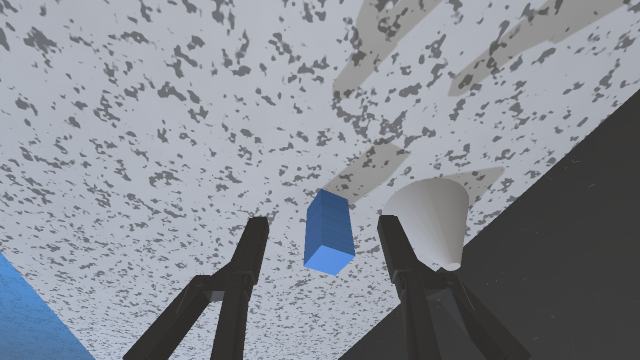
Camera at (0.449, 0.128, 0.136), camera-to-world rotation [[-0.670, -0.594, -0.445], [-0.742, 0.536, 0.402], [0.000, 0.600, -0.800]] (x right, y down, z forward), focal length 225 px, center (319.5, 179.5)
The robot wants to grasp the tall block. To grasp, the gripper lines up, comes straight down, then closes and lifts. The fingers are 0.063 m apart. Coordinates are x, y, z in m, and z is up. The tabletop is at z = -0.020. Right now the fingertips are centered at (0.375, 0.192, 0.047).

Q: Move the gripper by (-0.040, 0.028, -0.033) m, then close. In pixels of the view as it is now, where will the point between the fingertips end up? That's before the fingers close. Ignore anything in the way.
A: (329, 233)

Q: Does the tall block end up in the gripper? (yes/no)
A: yes

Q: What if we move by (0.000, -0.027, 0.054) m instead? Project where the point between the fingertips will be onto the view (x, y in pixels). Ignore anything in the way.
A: (384, 304)

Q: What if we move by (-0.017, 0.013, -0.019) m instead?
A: (325, 222)

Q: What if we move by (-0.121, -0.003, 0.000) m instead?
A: (424, 297)

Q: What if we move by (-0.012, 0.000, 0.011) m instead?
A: (337, 247)

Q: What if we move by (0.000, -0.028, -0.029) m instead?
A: (355, 167)

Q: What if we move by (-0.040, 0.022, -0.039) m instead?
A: (333, 223)
